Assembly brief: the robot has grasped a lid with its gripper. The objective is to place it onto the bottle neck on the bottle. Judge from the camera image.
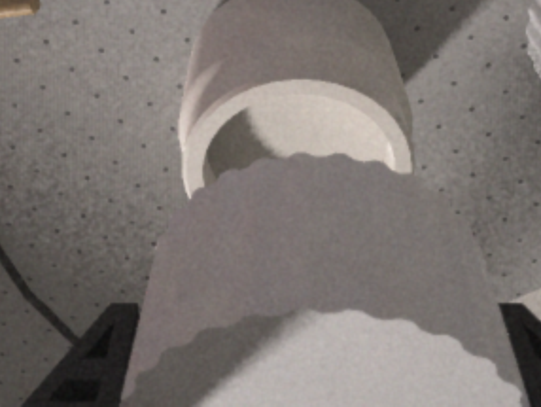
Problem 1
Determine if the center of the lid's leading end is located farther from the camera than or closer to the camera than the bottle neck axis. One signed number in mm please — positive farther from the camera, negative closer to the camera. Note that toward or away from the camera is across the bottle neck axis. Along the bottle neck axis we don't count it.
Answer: -4
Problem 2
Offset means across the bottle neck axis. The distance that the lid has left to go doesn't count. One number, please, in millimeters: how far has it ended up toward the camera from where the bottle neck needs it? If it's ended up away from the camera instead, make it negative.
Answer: +4 mm
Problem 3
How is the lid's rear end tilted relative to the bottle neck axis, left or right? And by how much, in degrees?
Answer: 2.7° left
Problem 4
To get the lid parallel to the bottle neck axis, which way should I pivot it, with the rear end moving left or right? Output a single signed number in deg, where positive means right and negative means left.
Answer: 2.7
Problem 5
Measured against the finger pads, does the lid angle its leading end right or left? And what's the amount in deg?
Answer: 2.7° right
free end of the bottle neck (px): [298, 174]
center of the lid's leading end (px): [316, 282]
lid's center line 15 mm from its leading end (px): [319, 364]
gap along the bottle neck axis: 32 mm
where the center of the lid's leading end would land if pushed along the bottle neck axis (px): [305, 160]
